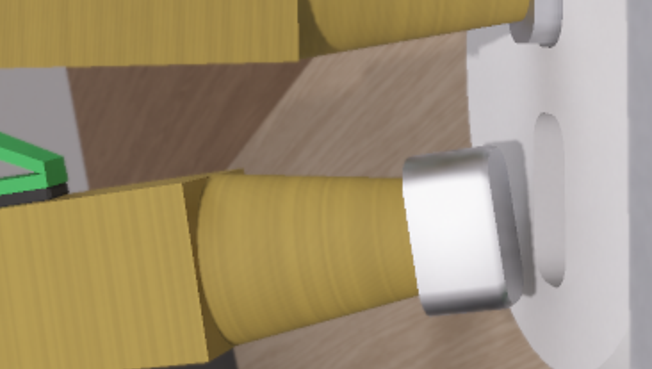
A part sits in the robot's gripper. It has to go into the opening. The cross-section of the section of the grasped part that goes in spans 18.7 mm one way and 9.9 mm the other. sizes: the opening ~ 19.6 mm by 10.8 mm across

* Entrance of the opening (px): [548, 199]
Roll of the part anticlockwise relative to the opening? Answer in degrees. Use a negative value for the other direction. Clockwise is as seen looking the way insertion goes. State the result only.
3.5
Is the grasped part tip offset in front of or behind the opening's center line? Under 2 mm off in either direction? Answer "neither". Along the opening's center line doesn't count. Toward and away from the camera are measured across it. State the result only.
Behind
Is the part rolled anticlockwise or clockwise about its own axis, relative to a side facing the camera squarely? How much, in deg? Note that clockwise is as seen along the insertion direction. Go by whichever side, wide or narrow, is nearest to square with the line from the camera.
7.6 degrees clockwise
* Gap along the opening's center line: 4.3 mm
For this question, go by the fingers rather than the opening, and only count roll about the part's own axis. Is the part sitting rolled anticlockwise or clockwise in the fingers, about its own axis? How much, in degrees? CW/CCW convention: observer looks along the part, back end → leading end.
3.5 degrees anticlockwise
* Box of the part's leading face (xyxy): [488, 148, 523, 304]
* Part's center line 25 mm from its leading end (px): [307, 249]
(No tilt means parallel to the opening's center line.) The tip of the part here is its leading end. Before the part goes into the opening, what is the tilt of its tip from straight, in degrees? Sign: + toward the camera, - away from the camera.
+30.4°
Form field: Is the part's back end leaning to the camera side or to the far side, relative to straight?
The back end leans 30.4° to the far side.
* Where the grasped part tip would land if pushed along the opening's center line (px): [541, 222]
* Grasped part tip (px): [506, 224]
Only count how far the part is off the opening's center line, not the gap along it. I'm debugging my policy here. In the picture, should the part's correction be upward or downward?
Upward
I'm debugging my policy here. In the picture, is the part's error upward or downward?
Downward
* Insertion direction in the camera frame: [0.96, -0.03, 0.27]
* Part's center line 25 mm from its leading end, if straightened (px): [287, 239]
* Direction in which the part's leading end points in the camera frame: [0.96, -0.15, -0.24]
